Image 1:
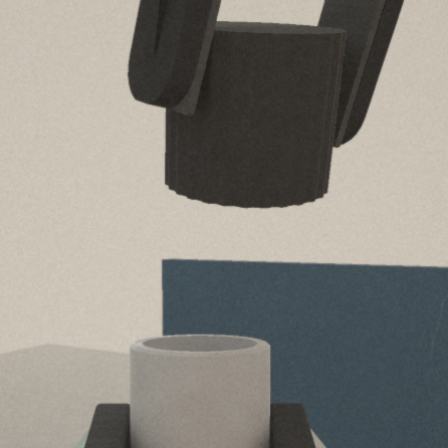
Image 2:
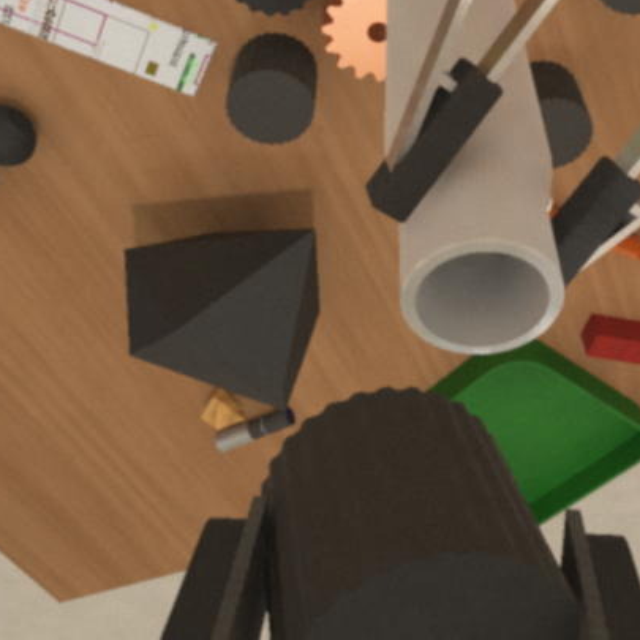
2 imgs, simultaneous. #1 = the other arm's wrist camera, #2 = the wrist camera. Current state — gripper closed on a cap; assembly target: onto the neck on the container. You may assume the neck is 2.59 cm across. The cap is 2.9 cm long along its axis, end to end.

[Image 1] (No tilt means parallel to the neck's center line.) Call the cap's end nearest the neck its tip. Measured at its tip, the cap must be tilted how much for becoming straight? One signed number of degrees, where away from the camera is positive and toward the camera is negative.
-22°

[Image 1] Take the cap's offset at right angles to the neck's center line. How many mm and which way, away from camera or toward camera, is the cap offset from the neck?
13.4 mm away from the camera.

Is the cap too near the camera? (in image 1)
No

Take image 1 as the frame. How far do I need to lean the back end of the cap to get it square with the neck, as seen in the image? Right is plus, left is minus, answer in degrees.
-3°

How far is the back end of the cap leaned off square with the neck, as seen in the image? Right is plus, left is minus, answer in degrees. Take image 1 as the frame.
3°

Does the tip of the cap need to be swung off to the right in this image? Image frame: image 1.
Yes.

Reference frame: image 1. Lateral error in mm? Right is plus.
8.8 mm

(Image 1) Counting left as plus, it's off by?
-8.8 mm
